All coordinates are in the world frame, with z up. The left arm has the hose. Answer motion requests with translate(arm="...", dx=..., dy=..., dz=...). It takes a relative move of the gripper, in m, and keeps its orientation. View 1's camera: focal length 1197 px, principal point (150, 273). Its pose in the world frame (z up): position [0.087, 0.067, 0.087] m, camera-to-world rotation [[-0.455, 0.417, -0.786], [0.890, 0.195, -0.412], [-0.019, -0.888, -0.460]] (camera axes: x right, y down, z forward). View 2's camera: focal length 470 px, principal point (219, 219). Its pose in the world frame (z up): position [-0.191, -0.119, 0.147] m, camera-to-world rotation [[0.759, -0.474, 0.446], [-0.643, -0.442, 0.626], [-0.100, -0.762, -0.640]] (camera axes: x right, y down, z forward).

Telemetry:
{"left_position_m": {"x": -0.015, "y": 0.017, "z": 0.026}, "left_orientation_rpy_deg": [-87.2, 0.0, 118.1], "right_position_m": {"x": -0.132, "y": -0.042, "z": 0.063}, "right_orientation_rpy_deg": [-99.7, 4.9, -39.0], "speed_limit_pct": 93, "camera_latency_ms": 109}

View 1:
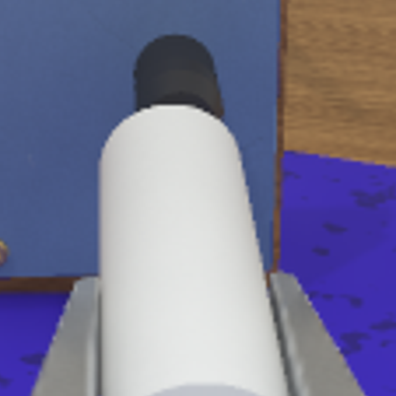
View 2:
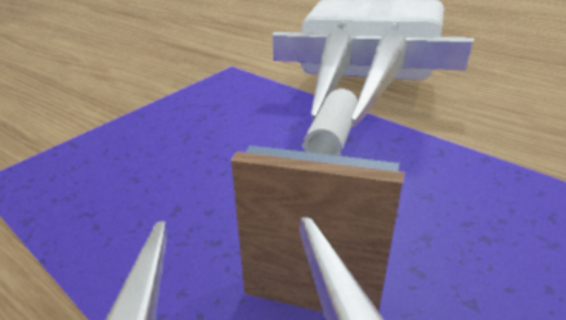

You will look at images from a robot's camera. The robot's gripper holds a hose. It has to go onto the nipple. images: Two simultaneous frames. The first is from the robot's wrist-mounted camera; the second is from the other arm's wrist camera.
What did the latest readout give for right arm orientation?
[-99.7, 4.9, -39.0]

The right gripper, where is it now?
{"x": -0.132, "y": -0.042, "z": 0.063}

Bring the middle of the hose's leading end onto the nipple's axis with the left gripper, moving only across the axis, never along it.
translate(arm="left", dx=-0.001, dy=0.002, dz=-0.002)

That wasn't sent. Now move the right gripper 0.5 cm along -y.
translate(arm="right", dx=0.000, dy=-0.005, dz=0.000)
